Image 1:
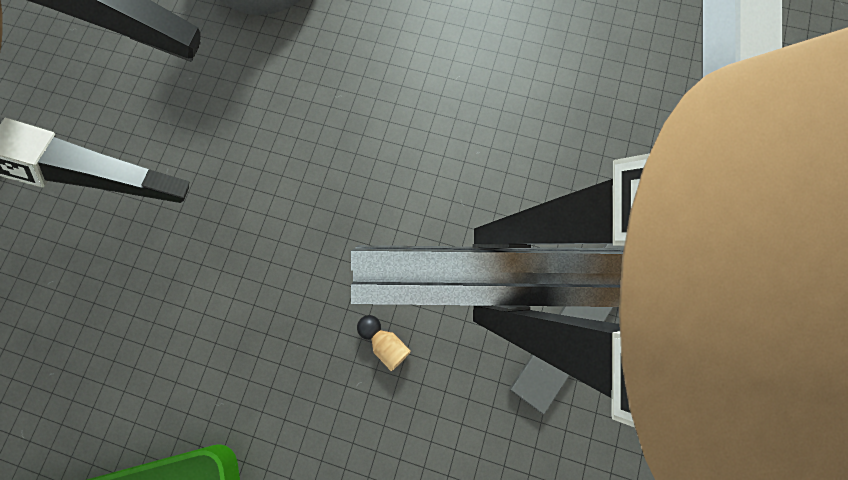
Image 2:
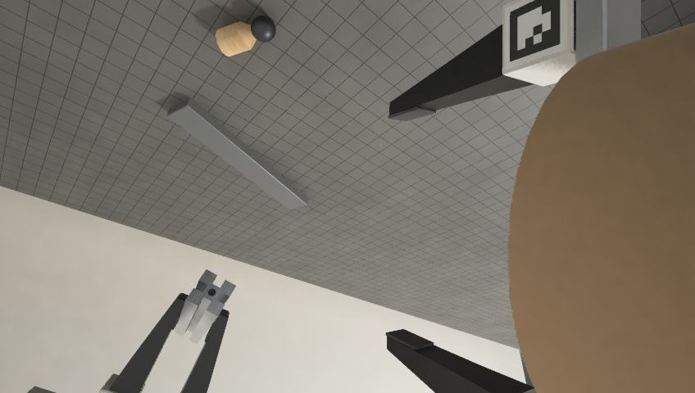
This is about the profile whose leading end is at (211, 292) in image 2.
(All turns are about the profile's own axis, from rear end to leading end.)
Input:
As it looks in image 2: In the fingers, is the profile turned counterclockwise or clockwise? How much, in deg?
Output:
Clockwise, 7 deg

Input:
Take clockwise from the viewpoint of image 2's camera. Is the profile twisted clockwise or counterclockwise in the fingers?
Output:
Clockwise
